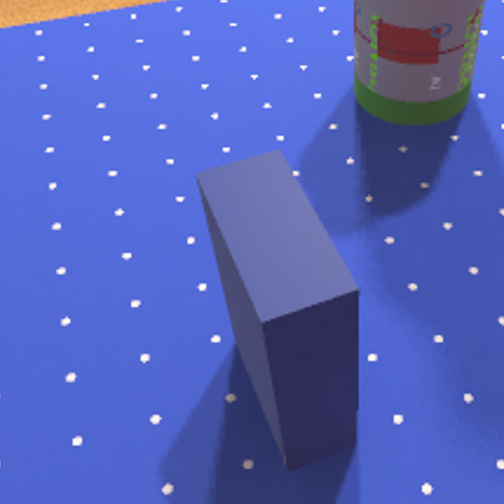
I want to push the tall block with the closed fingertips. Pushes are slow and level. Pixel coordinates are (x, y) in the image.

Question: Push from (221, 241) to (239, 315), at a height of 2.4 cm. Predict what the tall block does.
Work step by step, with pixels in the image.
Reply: In the image, it goes mostly down.
The center of mass is at (284, 320). Projected to the push's height, it's at (288, 355).
The push's line passes left of the center of mass.
Pushing down, left of the center of mass, turns it counterclockwise.
Answer: It slides, and turns counterclockwise by about 5° (seen from above).
